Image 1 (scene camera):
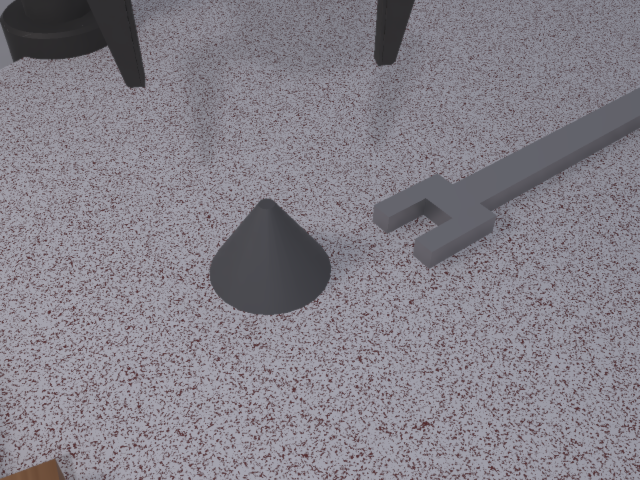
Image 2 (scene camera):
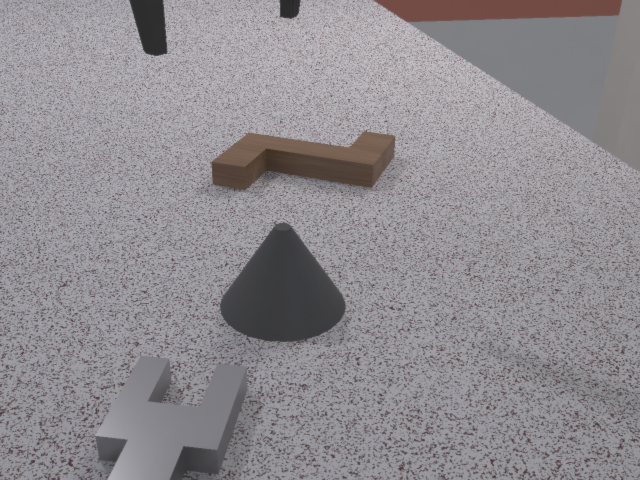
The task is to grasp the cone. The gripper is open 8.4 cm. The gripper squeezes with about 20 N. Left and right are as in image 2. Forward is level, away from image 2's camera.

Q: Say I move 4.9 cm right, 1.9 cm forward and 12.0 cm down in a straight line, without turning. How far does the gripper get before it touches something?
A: About 10.3 cm
